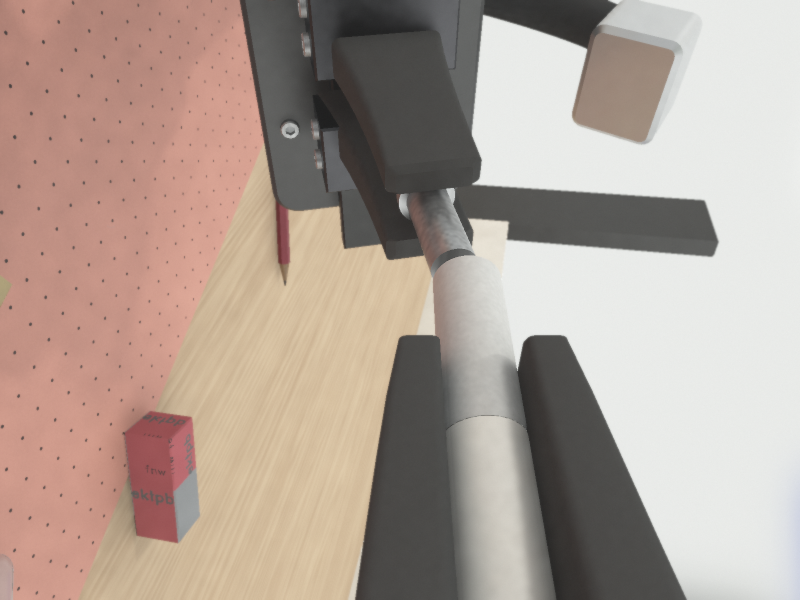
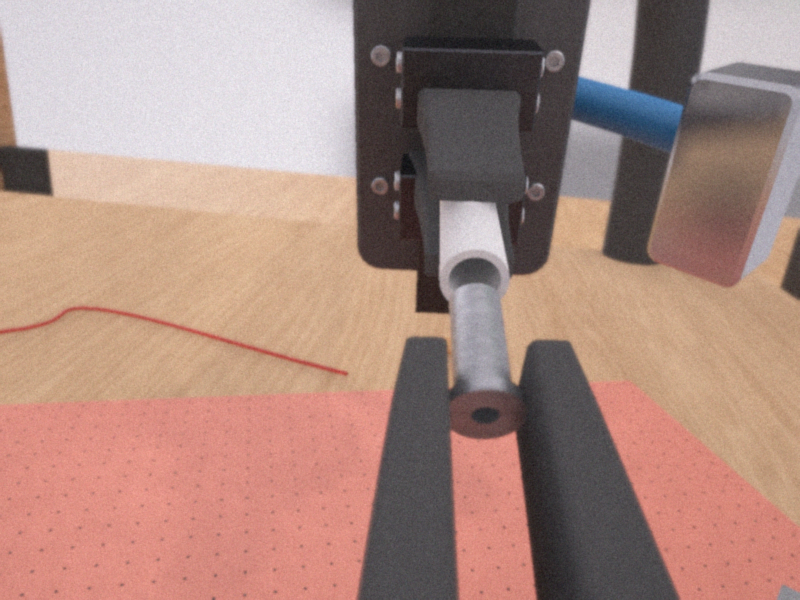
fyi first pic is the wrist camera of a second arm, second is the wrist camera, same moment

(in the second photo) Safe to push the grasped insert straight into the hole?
Not yet. Swing the grasped insert's rear end 12 deg toward the camera, pivoting on its leading end. Shift the grasped insert 1.7 mm toward the camera. Then push it straight in.
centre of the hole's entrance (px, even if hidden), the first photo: (466, 282)
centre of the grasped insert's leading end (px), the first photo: (454, 267)
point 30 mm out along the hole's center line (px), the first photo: (455, 175)
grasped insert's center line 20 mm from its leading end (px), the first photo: (424, 193)
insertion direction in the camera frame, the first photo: [-0.01, 0.69, -0.73]
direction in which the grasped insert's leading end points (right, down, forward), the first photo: [0.20, 0.70, -0.69]
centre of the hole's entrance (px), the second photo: (474, 280)
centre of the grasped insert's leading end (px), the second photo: (474, 302)
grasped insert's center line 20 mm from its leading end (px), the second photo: (485, 415)
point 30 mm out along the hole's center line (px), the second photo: (487, 417)
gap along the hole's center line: 3.4 mm
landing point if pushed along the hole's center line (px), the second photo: (473, 290)
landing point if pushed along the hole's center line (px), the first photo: (455, 281)
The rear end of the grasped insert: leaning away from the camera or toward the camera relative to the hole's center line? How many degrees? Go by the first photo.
toward, 4 deg
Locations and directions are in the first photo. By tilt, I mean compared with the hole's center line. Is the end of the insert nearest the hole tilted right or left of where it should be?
right
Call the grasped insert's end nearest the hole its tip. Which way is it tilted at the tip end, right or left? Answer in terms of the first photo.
right
